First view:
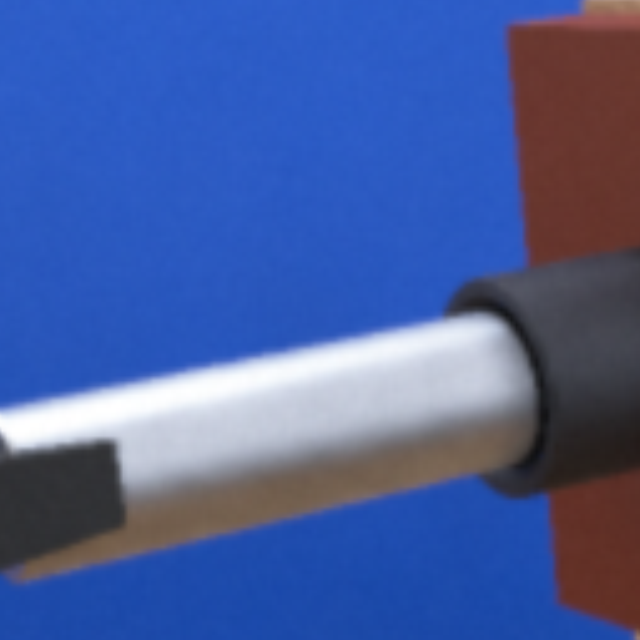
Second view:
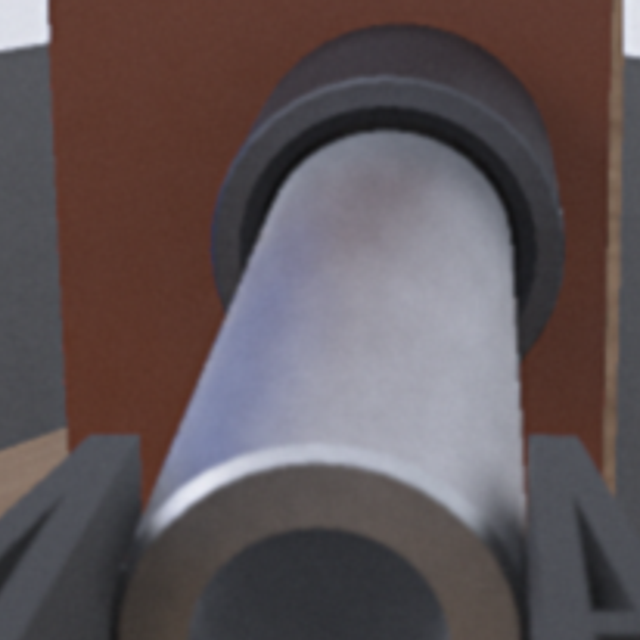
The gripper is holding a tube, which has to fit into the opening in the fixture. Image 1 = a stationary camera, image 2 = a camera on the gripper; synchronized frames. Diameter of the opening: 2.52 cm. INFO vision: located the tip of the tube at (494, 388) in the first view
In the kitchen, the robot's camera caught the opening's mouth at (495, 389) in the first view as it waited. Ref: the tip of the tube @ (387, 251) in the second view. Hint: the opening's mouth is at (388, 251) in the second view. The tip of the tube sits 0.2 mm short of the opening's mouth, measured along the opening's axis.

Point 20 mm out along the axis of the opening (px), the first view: (380, 414)
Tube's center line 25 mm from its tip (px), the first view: (350, 420)
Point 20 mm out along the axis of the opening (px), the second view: (377, 316)
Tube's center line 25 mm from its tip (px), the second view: (373, 334)
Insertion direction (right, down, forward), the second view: [0.00, -0.23, 0.97]
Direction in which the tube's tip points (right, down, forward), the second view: [0.00, -0.23, 0.97]
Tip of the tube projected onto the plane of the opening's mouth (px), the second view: (388, 251)
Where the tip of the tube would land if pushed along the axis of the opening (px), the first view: (495, 388)

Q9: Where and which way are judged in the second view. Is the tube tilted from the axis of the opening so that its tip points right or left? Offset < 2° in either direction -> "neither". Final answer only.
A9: neither
